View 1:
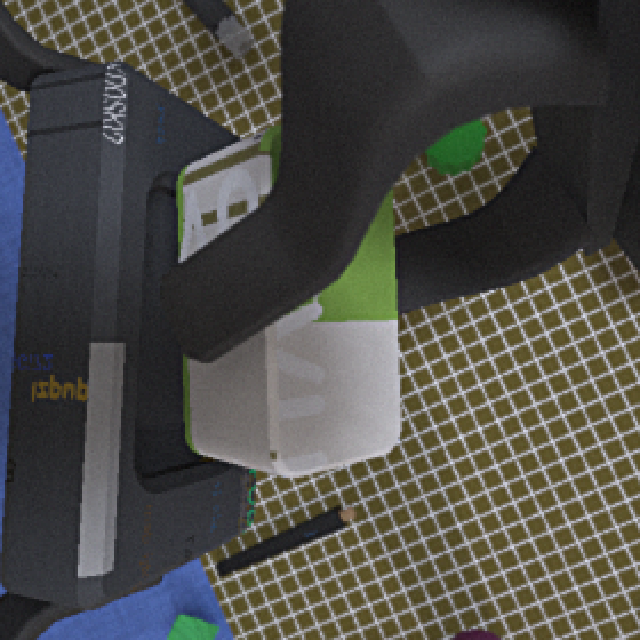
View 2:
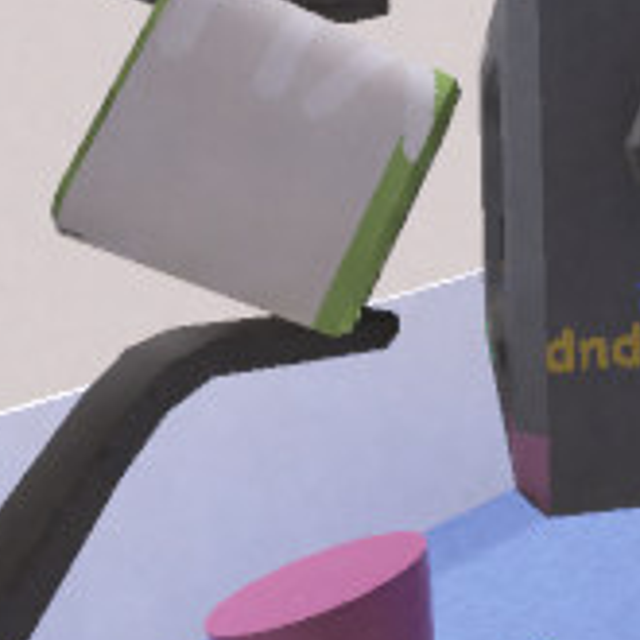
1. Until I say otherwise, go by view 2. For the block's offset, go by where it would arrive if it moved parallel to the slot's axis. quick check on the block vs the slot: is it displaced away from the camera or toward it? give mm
toward the camera, 3.9 mm
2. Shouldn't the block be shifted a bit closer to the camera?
No
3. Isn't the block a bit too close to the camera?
Yes
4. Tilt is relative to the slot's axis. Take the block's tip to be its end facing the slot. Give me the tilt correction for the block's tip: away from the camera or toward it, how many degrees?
Toward the camera, 2°
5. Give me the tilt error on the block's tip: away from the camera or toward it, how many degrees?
Away from the camera, 2°
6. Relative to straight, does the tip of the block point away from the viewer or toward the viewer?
away
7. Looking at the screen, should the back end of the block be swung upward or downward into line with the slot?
downward
